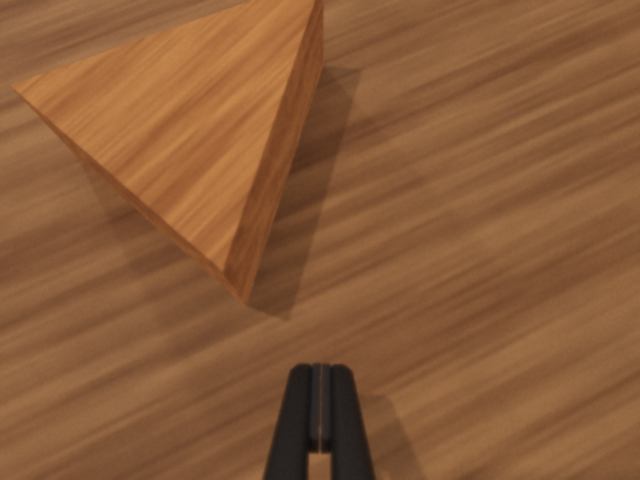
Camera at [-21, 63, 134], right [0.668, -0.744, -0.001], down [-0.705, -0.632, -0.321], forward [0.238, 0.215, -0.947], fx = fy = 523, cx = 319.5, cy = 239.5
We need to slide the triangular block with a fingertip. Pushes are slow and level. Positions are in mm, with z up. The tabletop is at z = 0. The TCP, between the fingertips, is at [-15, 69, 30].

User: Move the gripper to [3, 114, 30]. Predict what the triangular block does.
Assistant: It slides, and turns clockwise by about 20° (seen from above).

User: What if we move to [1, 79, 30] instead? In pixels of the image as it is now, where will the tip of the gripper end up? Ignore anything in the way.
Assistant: [337, 276]

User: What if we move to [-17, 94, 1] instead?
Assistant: [242, 319]
